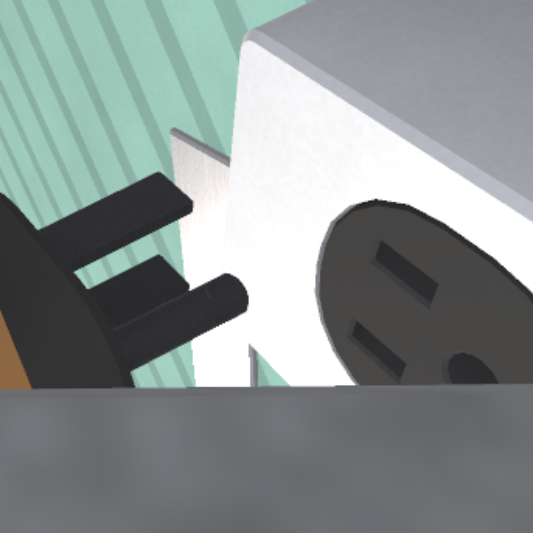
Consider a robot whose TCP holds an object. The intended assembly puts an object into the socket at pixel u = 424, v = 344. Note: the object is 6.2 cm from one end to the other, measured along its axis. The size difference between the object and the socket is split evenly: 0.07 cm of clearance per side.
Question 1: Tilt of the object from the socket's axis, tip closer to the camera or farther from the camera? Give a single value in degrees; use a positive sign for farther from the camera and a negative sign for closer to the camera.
0.0
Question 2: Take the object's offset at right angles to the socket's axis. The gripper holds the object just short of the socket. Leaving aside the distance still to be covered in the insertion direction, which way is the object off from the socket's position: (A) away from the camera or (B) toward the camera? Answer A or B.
A
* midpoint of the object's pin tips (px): [204, 259]
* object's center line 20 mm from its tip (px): [45, 339]
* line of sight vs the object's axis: 64.5 degrees
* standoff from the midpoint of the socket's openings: 14.0 mm
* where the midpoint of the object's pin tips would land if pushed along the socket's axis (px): [310, 205]
